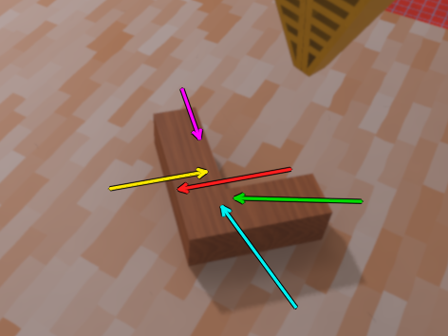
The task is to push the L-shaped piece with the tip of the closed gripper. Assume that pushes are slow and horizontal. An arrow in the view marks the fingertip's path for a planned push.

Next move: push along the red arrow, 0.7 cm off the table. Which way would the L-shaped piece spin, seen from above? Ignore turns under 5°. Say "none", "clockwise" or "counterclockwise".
counterclockwise
